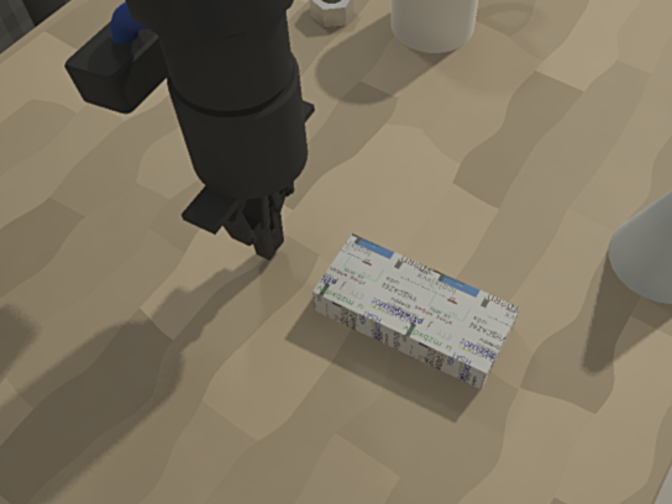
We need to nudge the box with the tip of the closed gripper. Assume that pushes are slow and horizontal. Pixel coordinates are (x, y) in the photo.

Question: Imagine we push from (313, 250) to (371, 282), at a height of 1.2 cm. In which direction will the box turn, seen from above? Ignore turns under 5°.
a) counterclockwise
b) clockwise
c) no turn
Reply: c
